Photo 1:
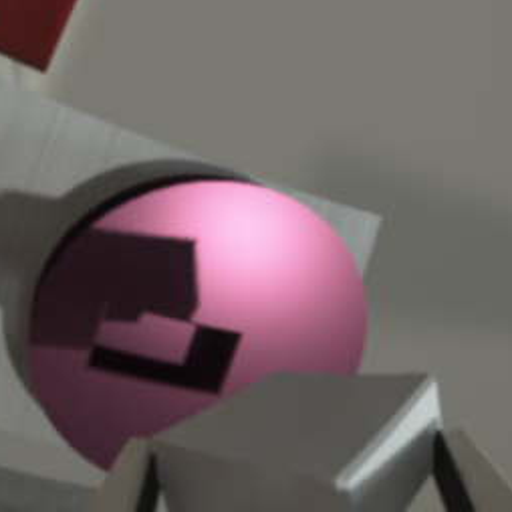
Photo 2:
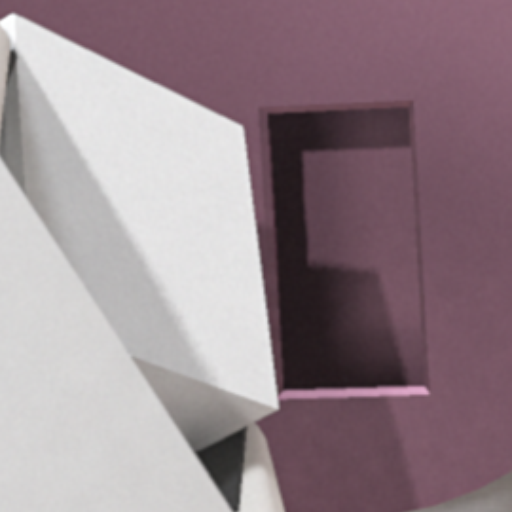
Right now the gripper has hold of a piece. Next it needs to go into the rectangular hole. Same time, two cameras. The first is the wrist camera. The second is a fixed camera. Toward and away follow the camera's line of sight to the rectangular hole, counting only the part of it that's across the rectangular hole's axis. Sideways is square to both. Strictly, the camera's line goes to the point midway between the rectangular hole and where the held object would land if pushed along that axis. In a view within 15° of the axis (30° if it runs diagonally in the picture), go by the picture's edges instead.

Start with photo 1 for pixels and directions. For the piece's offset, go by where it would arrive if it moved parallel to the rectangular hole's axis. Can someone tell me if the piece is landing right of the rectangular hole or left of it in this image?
It's landing right of it.
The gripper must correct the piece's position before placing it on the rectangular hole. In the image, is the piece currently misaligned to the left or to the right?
To the right
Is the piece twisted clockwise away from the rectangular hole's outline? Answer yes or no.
No
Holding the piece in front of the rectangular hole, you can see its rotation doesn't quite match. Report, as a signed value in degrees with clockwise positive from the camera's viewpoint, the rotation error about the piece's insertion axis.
-22 degrees
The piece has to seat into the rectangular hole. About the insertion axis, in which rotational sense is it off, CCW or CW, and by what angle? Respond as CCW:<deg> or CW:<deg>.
CCW:22
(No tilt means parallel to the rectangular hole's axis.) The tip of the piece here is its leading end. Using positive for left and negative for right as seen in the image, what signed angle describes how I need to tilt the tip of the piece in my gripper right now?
-35°
